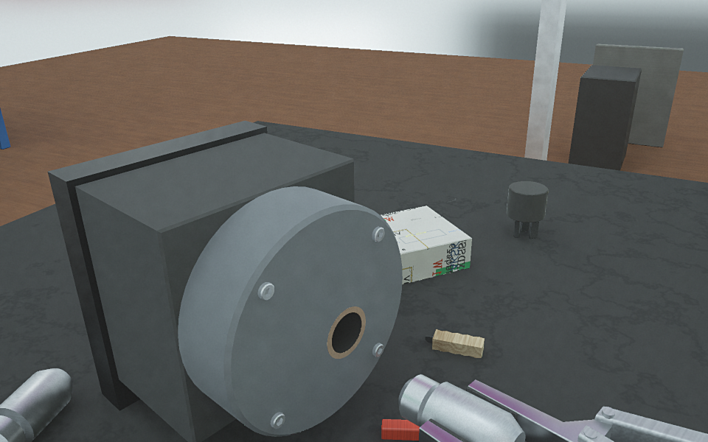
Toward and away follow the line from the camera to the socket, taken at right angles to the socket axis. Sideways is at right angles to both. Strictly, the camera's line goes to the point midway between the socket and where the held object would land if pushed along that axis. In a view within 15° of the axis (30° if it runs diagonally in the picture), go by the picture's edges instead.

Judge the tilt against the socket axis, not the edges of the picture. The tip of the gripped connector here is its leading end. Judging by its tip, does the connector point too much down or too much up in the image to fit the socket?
down

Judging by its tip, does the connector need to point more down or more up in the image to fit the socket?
up

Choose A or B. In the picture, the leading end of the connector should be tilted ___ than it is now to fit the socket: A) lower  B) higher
B

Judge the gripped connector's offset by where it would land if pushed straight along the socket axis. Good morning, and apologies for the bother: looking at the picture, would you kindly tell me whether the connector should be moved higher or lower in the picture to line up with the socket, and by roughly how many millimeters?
Higher, by 10 mm

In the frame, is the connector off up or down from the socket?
down

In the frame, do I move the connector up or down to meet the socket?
up

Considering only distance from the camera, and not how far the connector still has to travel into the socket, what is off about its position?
It is too far from the camera

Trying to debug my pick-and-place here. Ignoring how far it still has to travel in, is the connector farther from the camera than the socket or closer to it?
Farther
